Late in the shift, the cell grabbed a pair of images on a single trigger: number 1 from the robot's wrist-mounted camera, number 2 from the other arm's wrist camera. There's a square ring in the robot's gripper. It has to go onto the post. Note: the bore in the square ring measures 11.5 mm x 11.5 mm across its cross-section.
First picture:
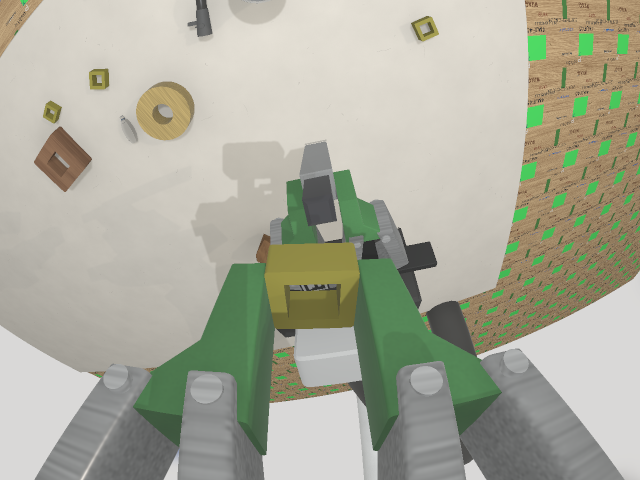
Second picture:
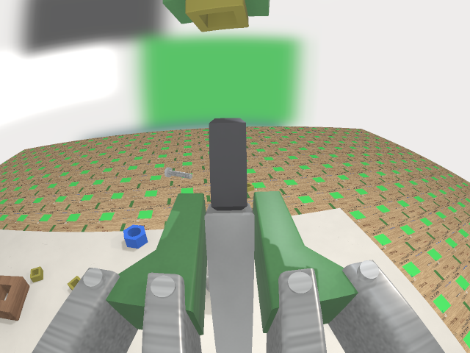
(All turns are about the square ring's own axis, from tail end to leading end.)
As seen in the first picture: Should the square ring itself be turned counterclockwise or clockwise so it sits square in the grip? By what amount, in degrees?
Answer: 0°
